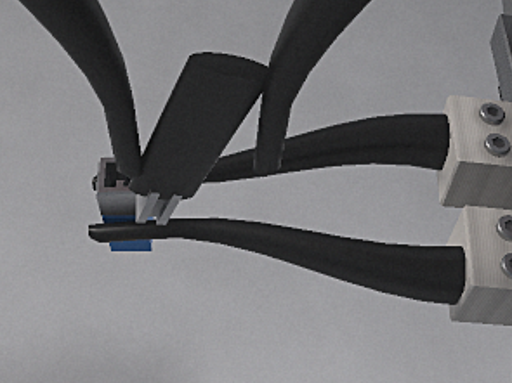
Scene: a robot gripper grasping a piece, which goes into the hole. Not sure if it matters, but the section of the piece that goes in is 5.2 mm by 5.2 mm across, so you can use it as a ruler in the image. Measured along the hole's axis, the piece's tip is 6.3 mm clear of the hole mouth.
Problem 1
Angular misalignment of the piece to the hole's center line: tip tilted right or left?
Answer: Left
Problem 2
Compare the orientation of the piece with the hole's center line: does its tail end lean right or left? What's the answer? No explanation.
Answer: Right
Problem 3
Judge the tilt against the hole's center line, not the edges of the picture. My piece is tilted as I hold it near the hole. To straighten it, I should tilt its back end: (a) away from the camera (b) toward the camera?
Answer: a
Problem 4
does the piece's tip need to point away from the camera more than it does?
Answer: no
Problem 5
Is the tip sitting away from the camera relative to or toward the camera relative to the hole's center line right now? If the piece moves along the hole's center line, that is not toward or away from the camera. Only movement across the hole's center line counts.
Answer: Toward
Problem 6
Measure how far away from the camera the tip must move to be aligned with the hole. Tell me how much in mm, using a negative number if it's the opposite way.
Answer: 13
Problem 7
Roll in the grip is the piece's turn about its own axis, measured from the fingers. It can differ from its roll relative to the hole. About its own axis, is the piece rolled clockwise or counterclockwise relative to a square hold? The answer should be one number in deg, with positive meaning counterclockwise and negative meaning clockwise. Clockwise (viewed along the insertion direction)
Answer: 1
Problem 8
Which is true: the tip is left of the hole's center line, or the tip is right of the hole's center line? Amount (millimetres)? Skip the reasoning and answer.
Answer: Right, 4 mm
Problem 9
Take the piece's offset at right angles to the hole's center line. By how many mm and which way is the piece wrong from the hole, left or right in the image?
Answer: 4 mm right
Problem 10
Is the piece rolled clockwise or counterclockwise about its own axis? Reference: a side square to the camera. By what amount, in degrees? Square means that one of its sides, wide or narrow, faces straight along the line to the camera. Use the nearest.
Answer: Counterclockwise, 24 degrees
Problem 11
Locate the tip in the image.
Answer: (150, 211)
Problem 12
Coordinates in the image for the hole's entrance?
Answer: (120, 174)
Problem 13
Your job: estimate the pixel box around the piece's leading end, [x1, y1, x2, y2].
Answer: [135, 198, 165, 225]
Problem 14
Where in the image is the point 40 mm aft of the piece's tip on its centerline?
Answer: (227, 74)
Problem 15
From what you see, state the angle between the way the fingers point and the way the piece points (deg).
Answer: 18 degrees
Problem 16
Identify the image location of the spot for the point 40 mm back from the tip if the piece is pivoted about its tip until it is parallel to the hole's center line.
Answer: (129, 64)
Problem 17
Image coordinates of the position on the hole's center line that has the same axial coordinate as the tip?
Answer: (116, 156)
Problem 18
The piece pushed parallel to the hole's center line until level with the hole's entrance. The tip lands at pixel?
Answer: (152, 228)
